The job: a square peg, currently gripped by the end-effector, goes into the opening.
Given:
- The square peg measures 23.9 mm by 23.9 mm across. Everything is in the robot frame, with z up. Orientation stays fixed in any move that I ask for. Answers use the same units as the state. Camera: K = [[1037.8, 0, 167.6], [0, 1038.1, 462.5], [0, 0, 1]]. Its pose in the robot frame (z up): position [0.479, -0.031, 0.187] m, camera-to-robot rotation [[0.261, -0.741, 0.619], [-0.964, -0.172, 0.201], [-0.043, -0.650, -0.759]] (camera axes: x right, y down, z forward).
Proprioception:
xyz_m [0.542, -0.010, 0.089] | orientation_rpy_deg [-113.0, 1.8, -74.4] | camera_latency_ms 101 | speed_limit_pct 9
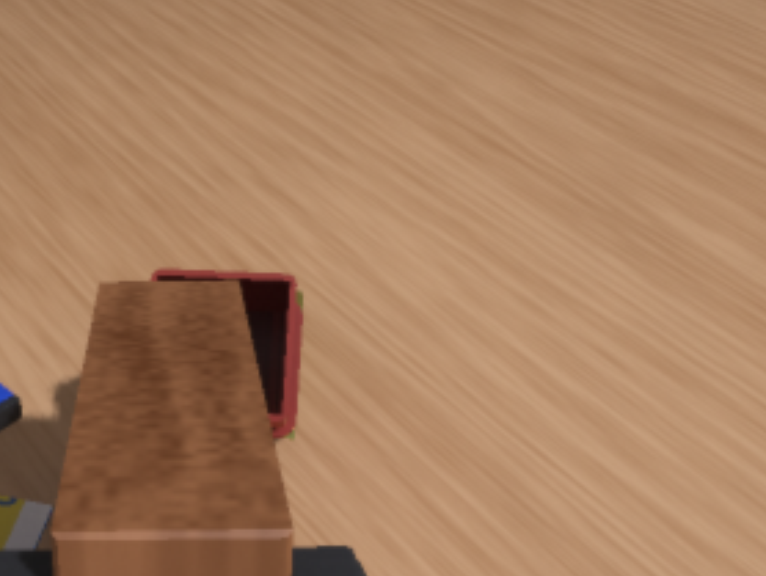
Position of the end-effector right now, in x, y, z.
[0.542, -0.010, 0.089]
